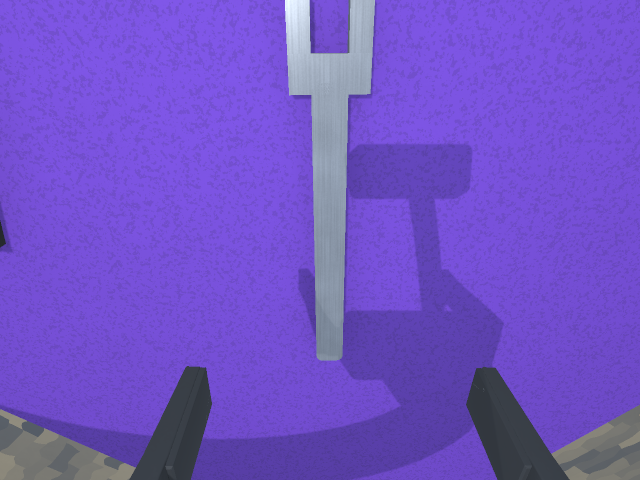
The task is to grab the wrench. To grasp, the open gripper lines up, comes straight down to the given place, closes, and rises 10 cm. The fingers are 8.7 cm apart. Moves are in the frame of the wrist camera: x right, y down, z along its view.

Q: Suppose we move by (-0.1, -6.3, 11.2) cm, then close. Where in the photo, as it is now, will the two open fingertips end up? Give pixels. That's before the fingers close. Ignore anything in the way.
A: (259, 216) and (397, 217)

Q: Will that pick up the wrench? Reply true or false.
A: false

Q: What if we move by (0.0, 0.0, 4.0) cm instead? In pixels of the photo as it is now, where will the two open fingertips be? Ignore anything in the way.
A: (236, 350) and (434, 350)

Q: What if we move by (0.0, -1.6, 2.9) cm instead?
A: (230, 319) and (442, 320)

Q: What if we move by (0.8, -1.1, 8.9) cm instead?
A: (268, 306) and (421, 307)

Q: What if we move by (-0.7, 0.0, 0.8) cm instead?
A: (195, 376) and (440, 377)
